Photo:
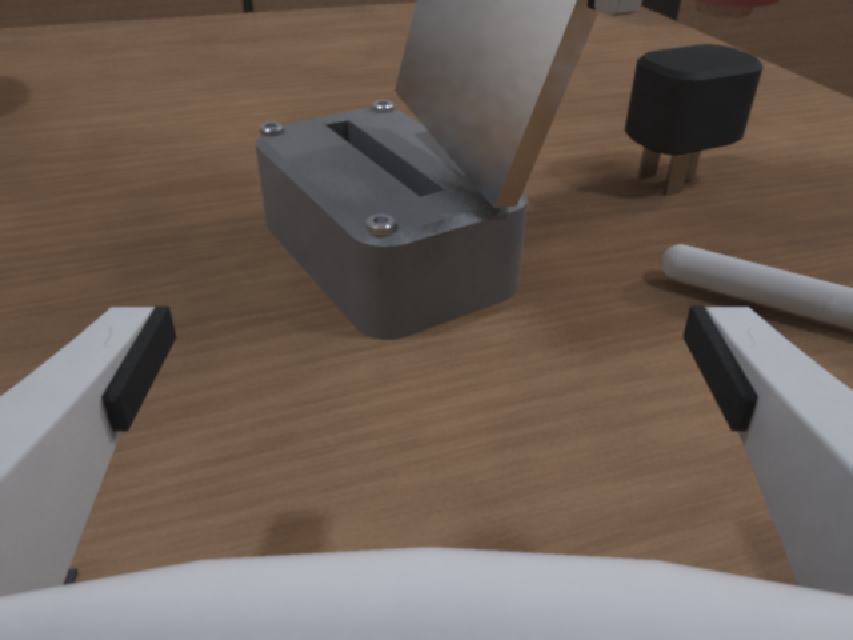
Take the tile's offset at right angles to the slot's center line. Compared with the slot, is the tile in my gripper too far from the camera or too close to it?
It's too close to the camera.
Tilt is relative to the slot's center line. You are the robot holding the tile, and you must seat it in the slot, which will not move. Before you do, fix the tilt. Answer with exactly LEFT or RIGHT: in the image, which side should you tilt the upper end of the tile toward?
LEFT
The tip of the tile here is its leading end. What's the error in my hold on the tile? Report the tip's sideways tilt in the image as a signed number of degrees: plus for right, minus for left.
-14°
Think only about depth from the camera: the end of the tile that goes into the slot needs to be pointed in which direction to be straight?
Toward the camera
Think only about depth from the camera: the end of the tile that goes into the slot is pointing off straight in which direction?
Away from the camera
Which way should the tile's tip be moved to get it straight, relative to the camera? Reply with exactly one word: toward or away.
toward
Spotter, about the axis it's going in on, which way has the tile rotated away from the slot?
Clockwise
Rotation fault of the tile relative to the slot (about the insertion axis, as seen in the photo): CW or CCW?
CW
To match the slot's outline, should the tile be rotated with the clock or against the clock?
against
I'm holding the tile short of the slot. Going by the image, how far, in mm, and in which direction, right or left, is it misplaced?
17.5 mm, right
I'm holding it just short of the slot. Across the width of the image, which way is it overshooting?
To the right.
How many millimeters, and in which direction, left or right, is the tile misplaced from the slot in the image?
17.5 mm, right
